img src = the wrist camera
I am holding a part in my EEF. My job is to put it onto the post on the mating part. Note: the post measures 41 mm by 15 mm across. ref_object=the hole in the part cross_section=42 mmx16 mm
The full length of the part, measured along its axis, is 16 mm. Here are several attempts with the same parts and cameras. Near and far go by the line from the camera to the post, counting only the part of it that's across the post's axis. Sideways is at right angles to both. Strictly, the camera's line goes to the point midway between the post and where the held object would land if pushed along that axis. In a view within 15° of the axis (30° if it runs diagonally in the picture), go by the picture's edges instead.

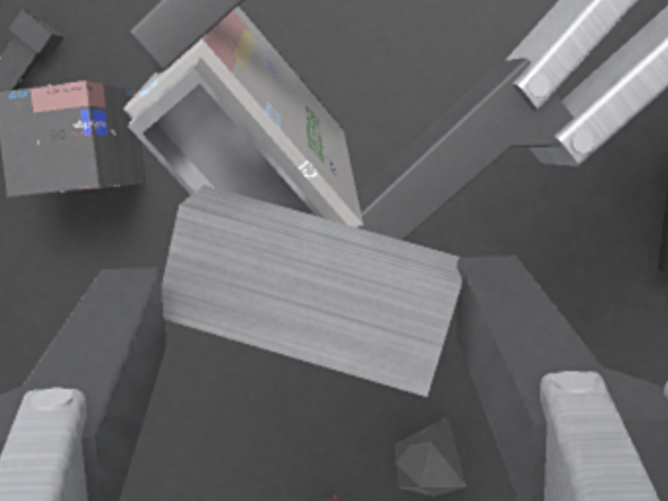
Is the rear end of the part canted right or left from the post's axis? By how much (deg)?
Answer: 10° left
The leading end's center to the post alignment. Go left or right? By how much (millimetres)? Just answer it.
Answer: 14.0 mm left
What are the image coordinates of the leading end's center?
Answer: [318, 272]
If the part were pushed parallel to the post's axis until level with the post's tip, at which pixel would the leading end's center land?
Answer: [318, 260]

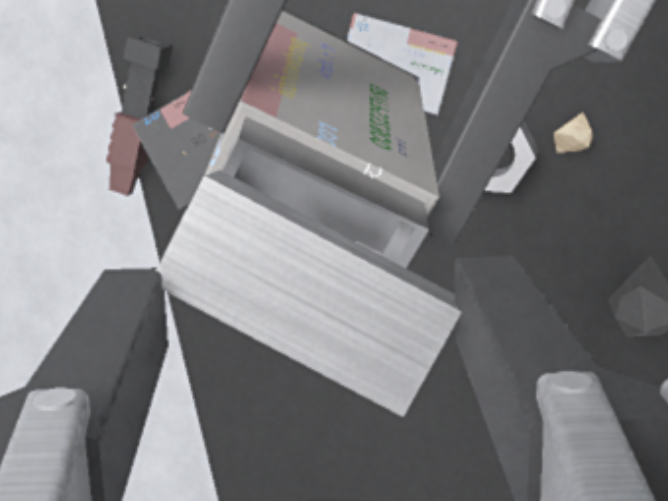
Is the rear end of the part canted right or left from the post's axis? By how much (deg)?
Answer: 3° left
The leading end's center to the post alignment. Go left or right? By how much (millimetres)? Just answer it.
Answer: 0.0 mm
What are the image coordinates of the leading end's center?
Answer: [311, 280]
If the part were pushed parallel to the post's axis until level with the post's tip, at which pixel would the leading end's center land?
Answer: [317, 217]

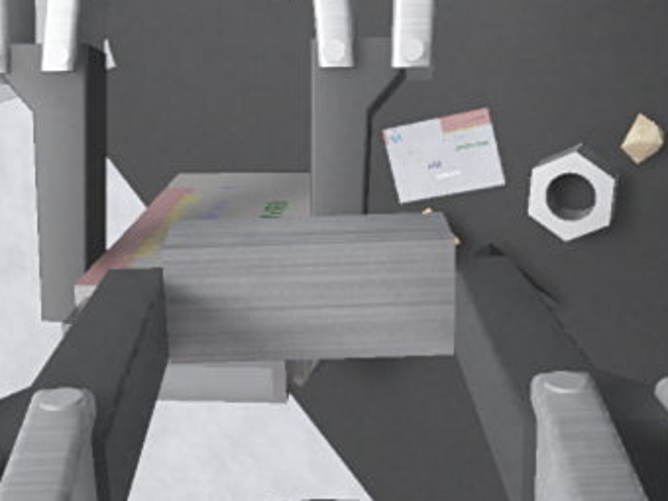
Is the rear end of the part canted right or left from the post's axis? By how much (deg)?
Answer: 6° right
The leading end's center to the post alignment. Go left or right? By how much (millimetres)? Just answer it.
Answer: 14.6 mm left
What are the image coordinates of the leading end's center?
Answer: [309, 269]
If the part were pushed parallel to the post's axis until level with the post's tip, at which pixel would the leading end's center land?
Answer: [311, 262]

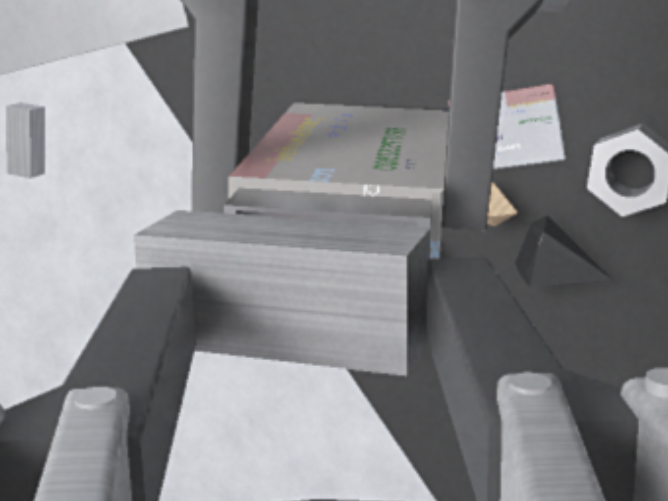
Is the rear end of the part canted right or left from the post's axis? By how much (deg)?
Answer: 11° left
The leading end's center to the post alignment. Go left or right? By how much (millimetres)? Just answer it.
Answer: 2.3 mm right
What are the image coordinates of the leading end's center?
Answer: [300, 272]
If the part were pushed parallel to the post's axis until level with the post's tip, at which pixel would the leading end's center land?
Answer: [324, 220]

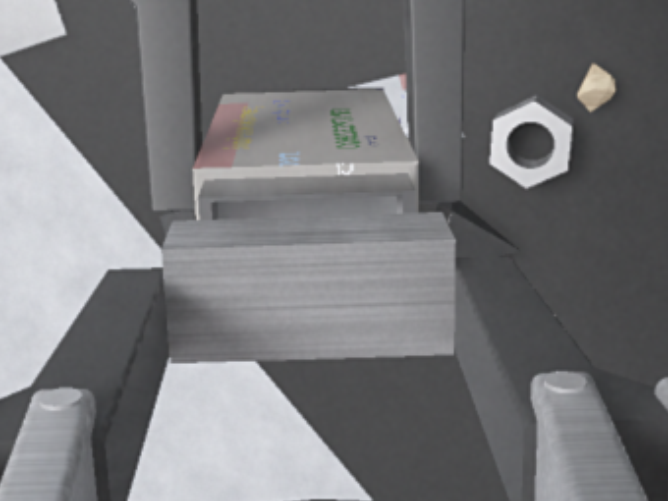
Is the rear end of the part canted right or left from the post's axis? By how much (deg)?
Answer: 0°
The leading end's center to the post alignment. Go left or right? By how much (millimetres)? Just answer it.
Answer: 0.0 mm
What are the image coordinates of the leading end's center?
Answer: [309, 269]
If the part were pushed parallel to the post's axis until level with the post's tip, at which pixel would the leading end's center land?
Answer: [308, 232]

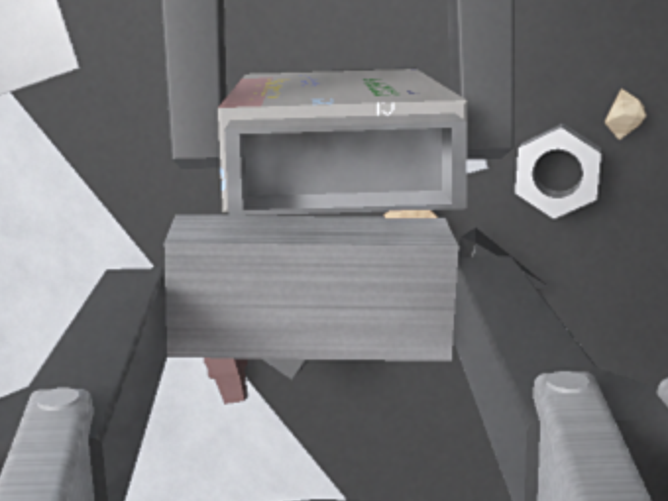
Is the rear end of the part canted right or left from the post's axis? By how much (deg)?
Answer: 0°
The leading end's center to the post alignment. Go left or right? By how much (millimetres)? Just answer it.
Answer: 6.3 mm right
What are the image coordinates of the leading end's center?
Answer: [309, 269]
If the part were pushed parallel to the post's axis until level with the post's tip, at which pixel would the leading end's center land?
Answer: [309, 264]
